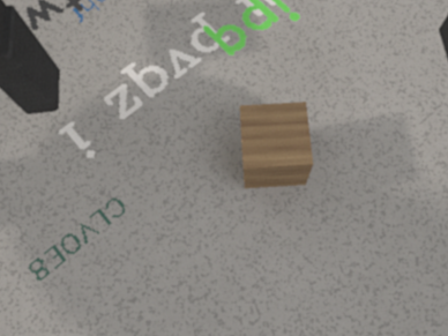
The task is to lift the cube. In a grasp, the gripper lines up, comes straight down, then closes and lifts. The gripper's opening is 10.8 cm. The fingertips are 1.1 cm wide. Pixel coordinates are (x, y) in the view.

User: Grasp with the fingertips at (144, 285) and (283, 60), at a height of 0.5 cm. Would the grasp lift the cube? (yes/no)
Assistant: no
